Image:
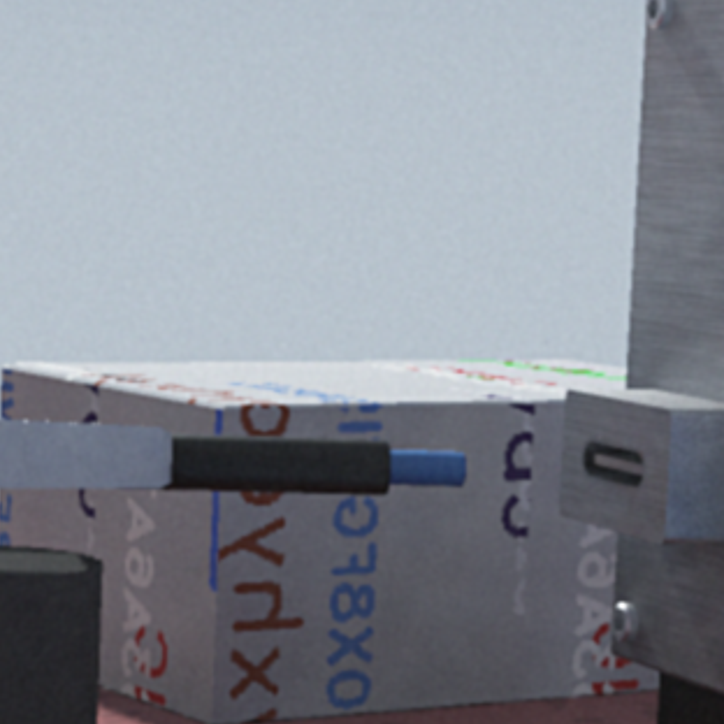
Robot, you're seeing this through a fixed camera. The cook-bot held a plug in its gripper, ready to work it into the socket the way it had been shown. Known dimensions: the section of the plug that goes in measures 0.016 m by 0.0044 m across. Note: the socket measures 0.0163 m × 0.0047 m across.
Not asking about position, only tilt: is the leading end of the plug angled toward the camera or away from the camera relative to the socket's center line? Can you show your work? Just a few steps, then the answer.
If it were straight, the plug would be seen about 64° from end-on
It's seen about 80° from end-on
Its back end leans 80 - 64 = 16° away from the camera, so its leading end points toward the camera
=> Toward
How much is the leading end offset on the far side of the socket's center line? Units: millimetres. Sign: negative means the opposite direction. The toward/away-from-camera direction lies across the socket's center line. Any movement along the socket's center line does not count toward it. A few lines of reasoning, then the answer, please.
Leading end at (455, 468), socket at (613, 464)
Gap along the axis ≈ 21.6 mm
Pushed straight in, it lands at (603, 468)
Its miss has a component of 9.4 px away from the camera
Scale that way ≈ 3.67 px/mm
Offset = 9.4 / 3.67 = 2.6 mm
=> 2.6
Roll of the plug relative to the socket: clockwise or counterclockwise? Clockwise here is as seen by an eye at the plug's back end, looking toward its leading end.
Counterclockwise
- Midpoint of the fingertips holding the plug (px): (160, 456)
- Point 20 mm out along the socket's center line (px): (475, 465)
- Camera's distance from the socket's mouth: 40.2 cm
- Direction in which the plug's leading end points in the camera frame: [0.99, 0.02, 0.13]
